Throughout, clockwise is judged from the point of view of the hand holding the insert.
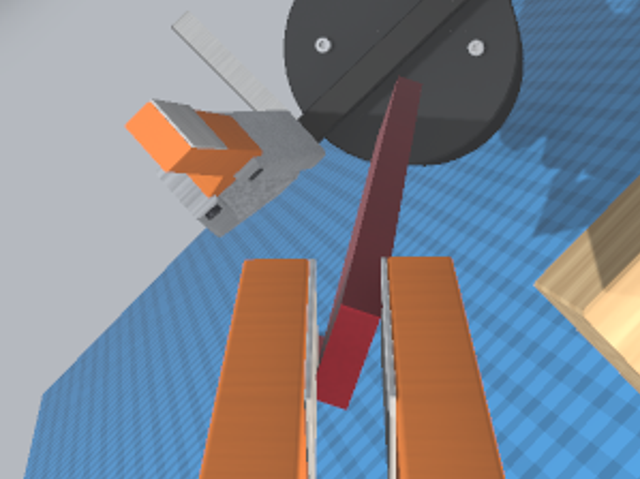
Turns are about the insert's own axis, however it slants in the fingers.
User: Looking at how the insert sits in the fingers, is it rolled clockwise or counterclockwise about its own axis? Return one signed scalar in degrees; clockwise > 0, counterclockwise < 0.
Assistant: +18

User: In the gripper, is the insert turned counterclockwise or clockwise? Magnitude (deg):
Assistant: Clockwise, 18 deg
